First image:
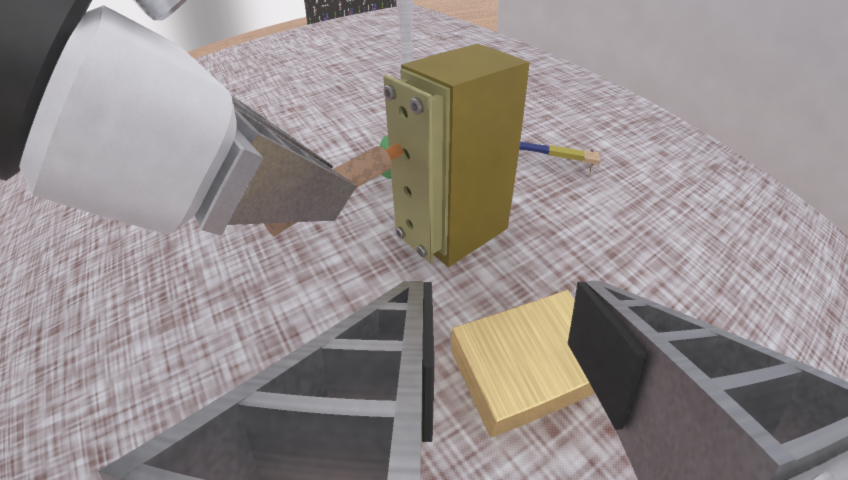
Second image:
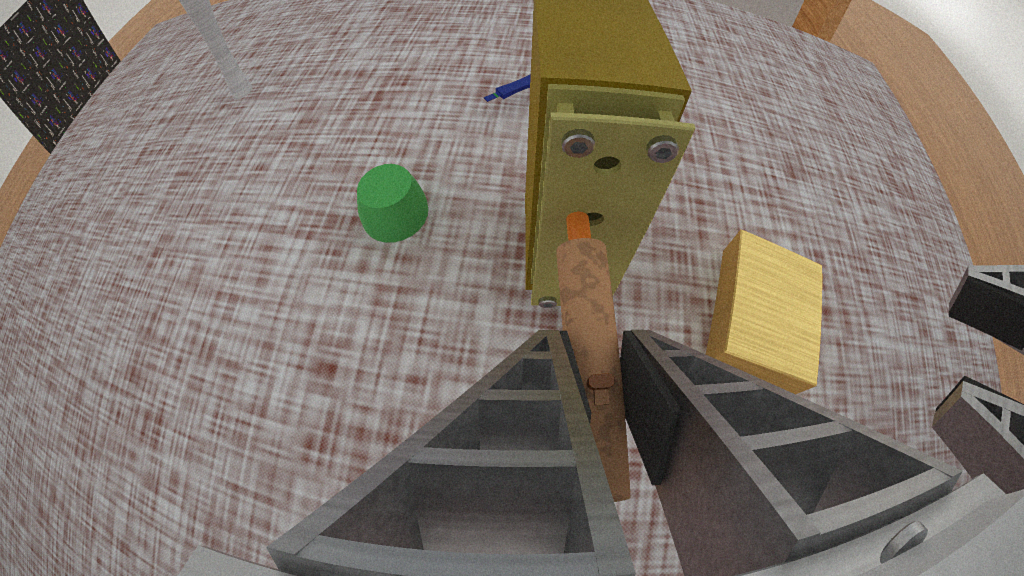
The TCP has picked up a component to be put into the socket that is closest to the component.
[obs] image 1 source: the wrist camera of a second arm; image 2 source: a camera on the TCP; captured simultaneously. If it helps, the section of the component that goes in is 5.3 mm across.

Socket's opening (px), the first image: (405, 154)
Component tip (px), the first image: (399, 149)
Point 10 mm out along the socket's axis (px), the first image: (385, 163)
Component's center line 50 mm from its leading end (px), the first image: (295, 206)
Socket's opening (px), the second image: (592, 219)
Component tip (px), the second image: (577, 217)
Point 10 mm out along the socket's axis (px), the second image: (595, 255)
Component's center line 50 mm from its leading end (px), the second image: (598, 437)
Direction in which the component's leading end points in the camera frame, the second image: [-0.03, -0.92, 0.39]
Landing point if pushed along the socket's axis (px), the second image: (577, 216)
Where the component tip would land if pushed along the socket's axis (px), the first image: (399, 148)
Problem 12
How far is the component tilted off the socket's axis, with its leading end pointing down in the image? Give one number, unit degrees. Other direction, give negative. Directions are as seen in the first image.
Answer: -3
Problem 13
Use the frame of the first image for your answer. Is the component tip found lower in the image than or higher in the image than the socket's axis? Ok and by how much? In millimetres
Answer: Higher, 3 mm
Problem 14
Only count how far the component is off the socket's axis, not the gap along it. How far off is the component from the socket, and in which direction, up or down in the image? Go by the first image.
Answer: 3 mm up
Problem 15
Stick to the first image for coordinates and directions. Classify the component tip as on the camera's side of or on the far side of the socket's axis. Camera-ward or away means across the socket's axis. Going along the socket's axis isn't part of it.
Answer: Far side
